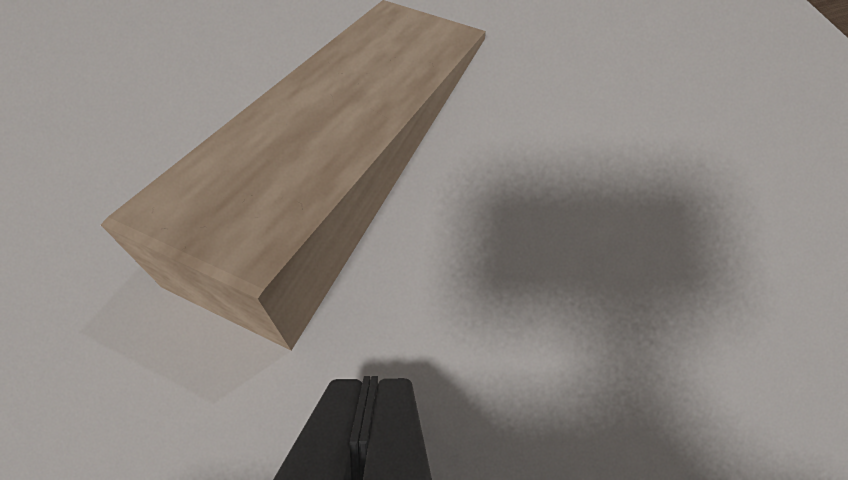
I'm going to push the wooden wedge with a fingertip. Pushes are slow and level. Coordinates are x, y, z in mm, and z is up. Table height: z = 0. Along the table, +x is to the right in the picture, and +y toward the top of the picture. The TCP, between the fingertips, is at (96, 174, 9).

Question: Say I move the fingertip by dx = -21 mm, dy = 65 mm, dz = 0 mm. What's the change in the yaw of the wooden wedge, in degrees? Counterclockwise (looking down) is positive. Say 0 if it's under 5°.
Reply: -22
